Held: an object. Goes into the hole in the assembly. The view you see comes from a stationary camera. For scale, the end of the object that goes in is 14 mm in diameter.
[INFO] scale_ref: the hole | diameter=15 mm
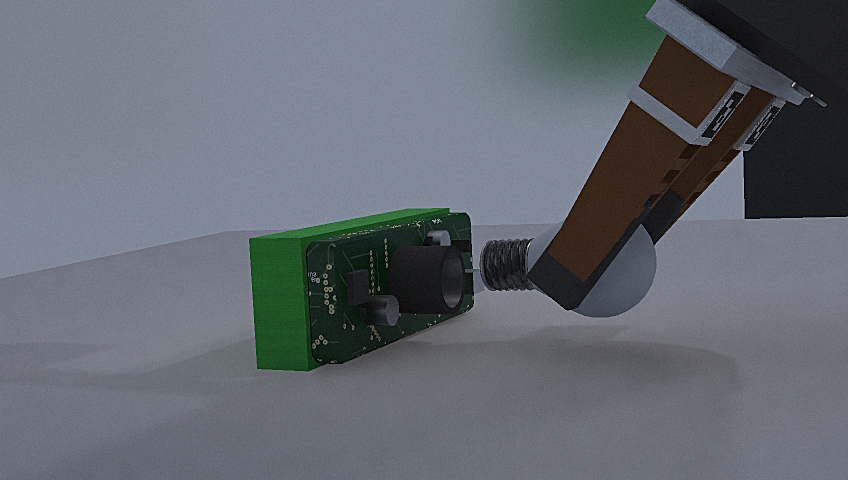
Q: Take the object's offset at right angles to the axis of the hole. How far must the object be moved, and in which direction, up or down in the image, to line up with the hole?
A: 4 mm down

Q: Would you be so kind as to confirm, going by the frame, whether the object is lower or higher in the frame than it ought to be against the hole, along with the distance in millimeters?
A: Higher, 4 mm

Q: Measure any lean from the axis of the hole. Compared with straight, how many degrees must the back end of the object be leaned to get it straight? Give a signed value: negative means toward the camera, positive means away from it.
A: +4°

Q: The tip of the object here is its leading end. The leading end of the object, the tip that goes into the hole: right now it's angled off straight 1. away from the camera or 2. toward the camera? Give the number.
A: 1

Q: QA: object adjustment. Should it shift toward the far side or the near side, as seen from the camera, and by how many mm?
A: Far side, 1 mm

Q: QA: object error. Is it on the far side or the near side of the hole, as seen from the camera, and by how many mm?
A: Near side, 1 mm
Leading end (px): (489, 265)
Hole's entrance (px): (452, 280)
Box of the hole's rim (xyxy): [441, 252, 462, 307]
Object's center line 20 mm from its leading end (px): (559, 263)
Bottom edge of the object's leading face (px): (490, 290)
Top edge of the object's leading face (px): (489, 240)
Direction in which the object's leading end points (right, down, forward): [-0.88, 0.04, 0.47]

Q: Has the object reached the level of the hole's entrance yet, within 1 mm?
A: No
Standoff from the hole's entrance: 12 mm
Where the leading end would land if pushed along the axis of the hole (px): (450, 265)
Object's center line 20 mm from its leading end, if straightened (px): (561, 265)
